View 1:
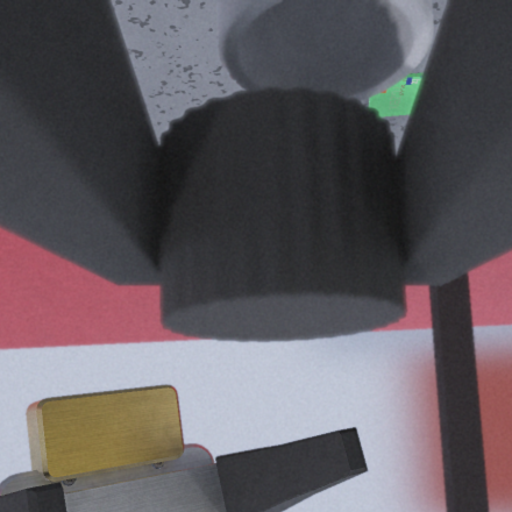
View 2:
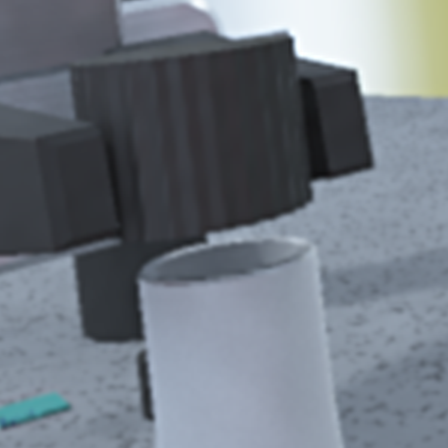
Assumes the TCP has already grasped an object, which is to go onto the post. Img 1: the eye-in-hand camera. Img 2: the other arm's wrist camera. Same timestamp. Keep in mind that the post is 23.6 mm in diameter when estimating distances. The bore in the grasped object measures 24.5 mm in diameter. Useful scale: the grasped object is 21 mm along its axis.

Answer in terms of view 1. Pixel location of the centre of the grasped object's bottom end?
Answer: (276, 153)
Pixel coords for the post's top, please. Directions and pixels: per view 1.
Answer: (324, 52)
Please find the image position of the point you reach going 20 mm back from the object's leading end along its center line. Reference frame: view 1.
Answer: (283, 314)
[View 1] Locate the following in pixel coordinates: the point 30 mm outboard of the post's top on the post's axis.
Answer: (339, 317)
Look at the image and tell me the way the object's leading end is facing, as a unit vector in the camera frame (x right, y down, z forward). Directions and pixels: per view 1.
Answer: [-0.04, -0.99, 0.14]
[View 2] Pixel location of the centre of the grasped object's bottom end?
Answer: (202, 213)
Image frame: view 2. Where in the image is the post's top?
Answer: (227, 257)
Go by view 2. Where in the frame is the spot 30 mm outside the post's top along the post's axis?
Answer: (201, 35)
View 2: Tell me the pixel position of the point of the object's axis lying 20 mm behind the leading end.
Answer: (184, 56)
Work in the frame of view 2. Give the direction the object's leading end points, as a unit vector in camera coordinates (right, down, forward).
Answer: [0.12, 0.99, 0.00]
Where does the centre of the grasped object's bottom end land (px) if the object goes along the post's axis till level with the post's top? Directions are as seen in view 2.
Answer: (210, 276)
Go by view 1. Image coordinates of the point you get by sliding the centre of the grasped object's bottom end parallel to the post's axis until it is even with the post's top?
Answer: (274, 93)
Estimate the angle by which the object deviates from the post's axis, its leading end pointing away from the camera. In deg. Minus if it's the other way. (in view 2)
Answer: 0
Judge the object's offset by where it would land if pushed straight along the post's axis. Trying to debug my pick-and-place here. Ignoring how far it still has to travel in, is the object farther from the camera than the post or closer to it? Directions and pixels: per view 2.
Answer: Closer
